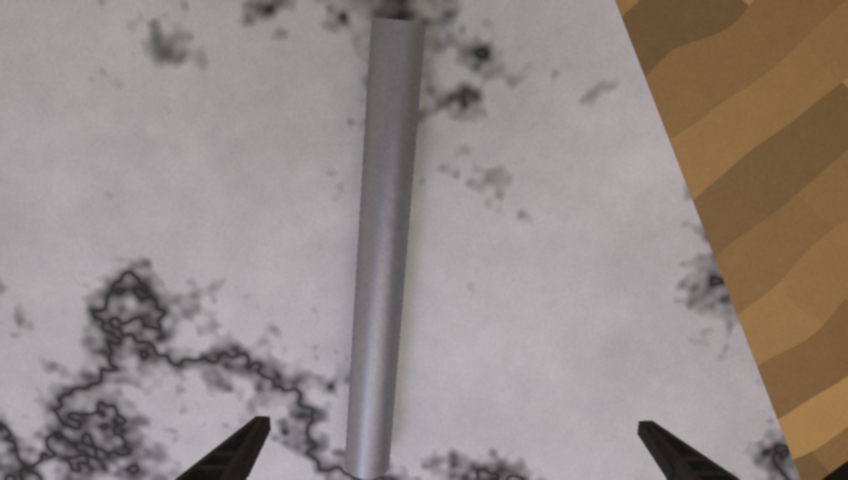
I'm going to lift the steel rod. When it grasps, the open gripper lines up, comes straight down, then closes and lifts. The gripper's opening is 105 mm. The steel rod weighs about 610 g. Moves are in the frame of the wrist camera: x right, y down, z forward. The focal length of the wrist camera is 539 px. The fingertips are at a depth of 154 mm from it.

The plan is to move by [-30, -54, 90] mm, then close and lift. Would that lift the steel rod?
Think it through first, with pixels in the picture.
Open fingertips: [262, 236] and [493, 239]
Their height above the table: 7 mm
Way in: clear.
The fingers overlap it by 15 mm from their tips.
Width at the pads: 21 mm
Once gripped, the pads press on it head-on.
Weight: about 610 g
Center of mass: [381, 266], 12 mm horizontally from the middle of where it's gripped
The pads can hold that.
Answer: Yes.
